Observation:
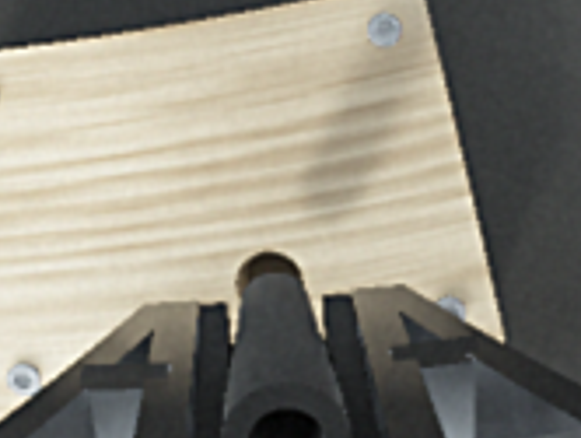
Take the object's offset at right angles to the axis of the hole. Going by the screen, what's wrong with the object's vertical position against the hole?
It's low
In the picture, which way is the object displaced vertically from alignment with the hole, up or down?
Down
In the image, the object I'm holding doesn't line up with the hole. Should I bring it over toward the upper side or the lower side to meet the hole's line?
upper
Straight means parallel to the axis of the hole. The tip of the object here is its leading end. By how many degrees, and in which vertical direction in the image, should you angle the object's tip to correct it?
3.4° down
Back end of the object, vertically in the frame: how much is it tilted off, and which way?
3.4°, down
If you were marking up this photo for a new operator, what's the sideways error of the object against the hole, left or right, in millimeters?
Right, 1 mm
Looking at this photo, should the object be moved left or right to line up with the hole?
It should be moved left.
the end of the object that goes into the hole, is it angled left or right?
left
